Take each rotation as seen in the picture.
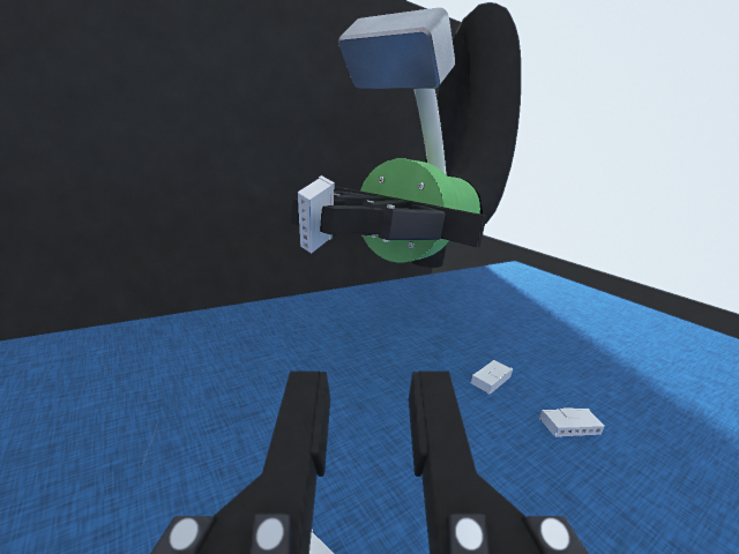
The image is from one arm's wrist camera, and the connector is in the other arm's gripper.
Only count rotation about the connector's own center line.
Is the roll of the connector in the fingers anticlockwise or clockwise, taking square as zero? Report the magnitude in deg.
clockwise, 18°

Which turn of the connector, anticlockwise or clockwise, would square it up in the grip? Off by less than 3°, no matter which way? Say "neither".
anticlockwise
